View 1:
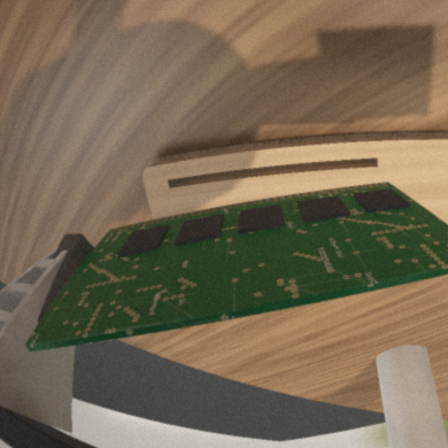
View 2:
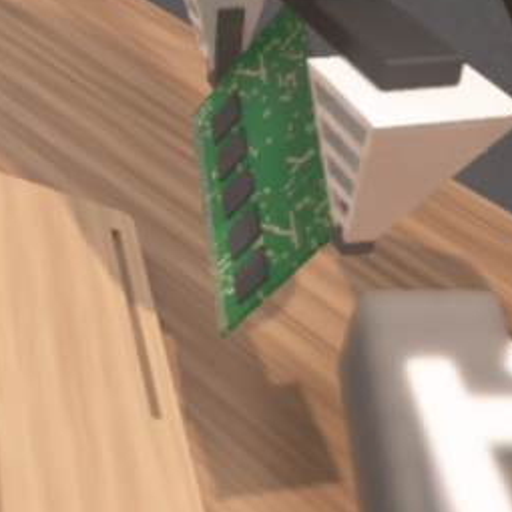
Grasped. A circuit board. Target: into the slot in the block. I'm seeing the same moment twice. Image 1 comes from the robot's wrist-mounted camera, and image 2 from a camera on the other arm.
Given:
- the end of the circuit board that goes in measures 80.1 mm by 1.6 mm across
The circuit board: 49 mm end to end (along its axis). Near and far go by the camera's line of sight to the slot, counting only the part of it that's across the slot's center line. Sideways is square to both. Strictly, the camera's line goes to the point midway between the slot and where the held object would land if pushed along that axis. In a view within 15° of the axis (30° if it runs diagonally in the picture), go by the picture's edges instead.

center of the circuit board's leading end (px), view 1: [245, 204]
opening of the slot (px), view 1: [267, 171]
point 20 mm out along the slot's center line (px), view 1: [258, 188]
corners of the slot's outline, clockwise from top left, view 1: [167, 179], [377, 157], [377, 166], [169, 188]
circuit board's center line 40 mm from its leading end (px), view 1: [242, 279]
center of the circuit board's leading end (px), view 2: [205, 219]
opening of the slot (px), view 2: [134, 315]
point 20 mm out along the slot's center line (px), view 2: [166, 267]
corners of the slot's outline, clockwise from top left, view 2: [110, 227], [119, 230], [162, 420], [151, 417]
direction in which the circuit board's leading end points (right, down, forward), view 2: [-0.50, 0.50, 0.70]
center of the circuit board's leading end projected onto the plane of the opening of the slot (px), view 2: [139, 317]
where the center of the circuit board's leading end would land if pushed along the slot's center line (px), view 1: [266, 166]

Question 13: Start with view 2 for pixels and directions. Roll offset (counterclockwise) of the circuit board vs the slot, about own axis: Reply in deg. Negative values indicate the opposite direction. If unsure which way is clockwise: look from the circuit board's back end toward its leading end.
0.0

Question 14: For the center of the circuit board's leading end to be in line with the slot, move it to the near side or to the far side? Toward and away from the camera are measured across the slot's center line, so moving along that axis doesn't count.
near side

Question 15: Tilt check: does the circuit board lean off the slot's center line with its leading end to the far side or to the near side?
far side

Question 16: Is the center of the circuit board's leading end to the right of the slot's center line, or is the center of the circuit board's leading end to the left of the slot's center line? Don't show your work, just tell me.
right

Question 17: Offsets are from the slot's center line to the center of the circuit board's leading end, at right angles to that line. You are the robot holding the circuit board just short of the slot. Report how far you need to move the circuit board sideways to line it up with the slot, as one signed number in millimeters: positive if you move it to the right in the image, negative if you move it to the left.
-2 mm

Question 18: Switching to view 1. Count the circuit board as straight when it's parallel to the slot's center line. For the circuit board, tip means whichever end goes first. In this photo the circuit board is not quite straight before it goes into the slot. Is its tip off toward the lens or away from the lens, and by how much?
Away from the lens, 8.1°

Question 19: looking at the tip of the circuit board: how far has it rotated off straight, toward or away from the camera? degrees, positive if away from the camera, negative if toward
+8.1°
